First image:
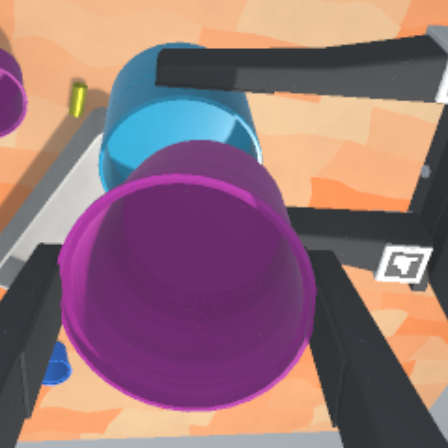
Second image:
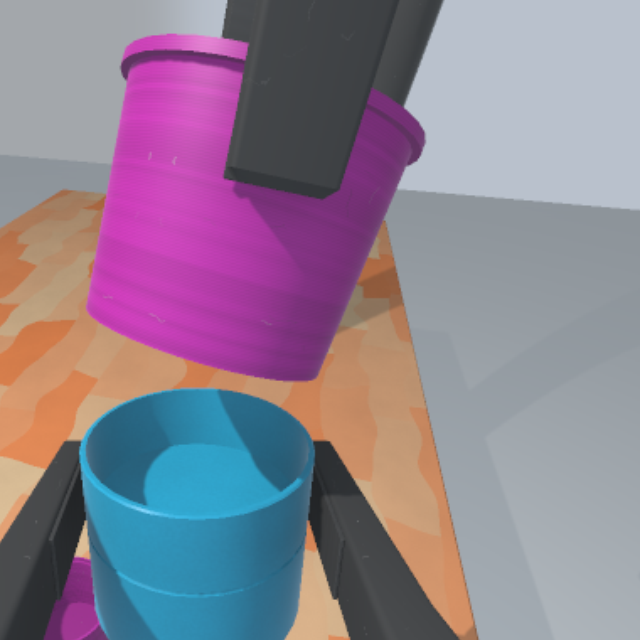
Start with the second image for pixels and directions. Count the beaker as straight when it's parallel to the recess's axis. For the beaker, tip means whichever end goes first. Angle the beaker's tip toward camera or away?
away
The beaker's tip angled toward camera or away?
toward
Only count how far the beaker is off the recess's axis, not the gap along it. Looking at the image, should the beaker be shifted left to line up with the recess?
Yes
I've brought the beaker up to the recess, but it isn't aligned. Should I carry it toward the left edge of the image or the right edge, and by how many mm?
The left edge, 1.2 mm
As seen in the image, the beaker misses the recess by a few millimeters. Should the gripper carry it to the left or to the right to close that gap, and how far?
To the left, 1.2 mm
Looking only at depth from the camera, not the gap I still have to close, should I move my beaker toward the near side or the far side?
Toward the far side.
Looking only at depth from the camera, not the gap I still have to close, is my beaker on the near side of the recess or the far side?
It's on the near side.
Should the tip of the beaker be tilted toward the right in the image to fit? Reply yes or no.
yes
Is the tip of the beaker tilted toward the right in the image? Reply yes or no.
no
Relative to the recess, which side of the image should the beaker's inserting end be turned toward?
Right
